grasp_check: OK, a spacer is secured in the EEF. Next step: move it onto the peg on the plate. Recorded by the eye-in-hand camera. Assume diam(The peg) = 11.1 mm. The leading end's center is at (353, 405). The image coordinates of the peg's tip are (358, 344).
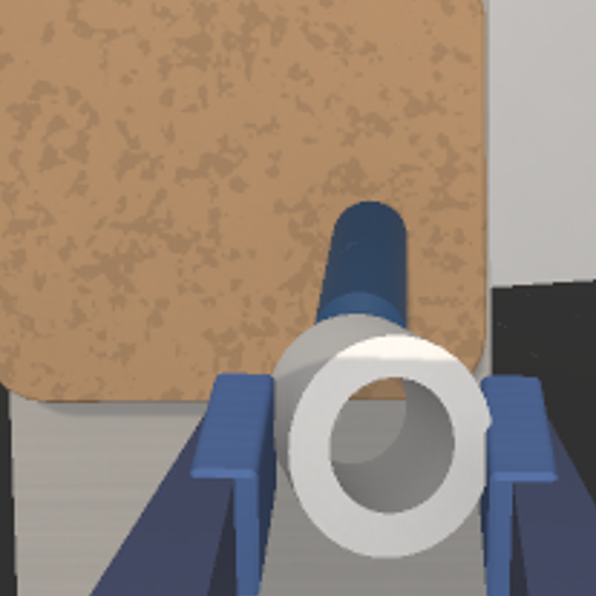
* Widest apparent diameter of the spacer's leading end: 188 px
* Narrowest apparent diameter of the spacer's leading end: 172 px
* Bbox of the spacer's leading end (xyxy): [265, 314, 438, 500]
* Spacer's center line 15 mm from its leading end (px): (380, 432)
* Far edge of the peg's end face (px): (355, 376)
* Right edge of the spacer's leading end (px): (438, 412)
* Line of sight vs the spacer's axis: 14°
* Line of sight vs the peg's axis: 23°
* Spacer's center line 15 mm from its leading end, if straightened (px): (346, 478)
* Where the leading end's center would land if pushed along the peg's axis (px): (357, 366)

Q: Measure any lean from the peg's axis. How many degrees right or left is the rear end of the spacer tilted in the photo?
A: 11° right.

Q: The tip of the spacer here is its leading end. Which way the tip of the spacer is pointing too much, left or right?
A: It points too much to the left.

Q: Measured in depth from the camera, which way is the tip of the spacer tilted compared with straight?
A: Away from the camera

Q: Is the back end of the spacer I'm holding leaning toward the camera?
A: Yes.

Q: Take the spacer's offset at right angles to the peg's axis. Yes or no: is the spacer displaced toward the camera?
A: No

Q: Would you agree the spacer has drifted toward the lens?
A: No
